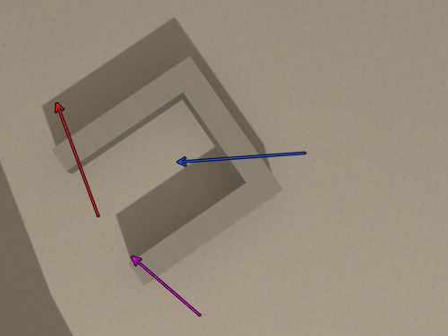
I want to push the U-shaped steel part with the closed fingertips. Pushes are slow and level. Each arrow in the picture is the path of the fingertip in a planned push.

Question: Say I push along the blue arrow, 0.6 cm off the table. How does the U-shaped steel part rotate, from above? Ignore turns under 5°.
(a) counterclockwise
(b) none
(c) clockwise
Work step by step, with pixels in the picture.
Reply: The push goes from [304, 152] to [178, 162].
In the picture, it goes mostly left.
The center of mass is at [181, 161].
The push's line passes through the center of mass.
Pushing left, through the center of mass, slides it with almost no turn.
Answer: b
